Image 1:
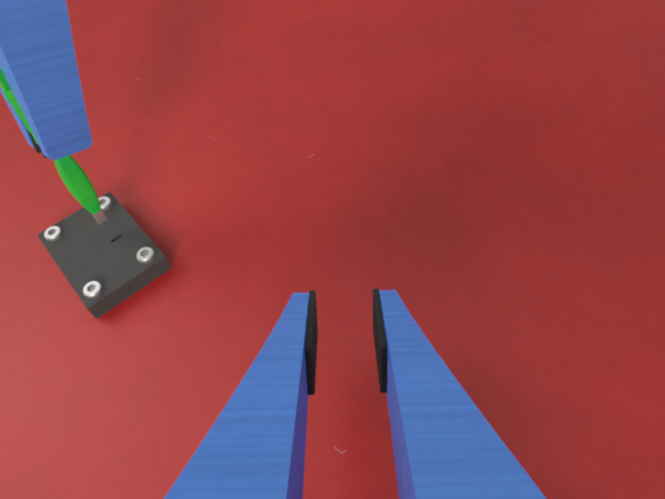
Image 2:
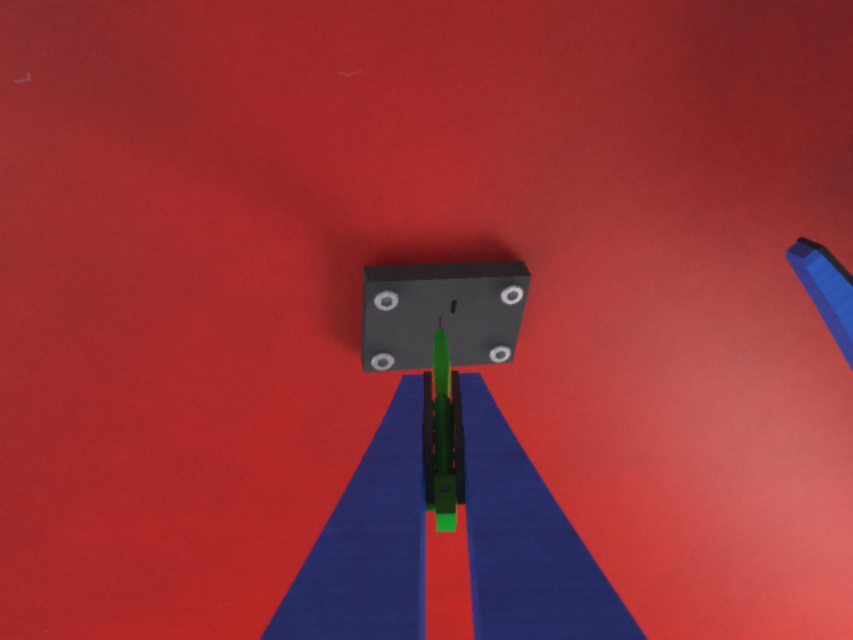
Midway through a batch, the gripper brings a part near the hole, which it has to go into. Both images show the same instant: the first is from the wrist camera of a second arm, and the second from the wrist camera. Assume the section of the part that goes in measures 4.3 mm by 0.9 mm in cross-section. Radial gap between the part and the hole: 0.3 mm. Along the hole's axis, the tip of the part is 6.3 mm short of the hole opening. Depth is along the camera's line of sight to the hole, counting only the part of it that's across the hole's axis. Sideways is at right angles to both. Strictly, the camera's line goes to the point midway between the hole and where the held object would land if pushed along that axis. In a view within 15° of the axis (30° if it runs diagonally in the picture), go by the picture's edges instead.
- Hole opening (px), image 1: [116, 238]
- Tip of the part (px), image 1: [103, 221]
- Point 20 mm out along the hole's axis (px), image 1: [95, 206]
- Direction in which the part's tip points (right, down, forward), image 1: [0.18, 0.70, 0.69]
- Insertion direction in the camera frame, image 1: [0.08, 0.58, 0.81]
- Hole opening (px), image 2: [453, 306]
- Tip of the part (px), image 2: [439, 321]
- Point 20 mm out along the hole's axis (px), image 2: [470, 350]
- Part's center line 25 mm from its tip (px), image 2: [441, 379]
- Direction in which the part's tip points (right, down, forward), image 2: [0.00, -0.59, 0.81]
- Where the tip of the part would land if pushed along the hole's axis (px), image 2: [435, 308]
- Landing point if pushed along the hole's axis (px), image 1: [109, 231]
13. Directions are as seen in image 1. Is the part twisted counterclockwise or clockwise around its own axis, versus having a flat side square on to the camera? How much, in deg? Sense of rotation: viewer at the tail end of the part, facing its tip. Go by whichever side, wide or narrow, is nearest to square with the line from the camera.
Unclear from this view: probably between 0° and 31° counterclockwise. A closer look or another angle would help.
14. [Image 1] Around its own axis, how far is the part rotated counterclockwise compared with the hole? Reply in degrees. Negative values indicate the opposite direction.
7
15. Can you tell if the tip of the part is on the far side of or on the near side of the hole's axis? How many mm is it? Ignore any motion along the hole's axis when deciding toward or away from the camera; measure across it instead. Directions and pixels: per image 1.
5 mm to the far side
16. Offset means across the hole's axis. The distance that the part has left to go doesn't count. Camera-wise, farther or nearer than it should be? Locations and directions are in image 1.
Farther
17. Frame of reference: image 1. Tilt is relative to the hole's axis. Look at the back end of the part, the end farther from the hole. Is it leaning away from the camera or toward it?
Away
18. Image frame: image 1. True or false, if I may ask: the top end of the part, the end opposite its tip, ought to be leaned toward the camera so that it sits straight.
True
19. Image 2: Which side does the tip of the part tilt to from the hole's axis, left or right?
Right
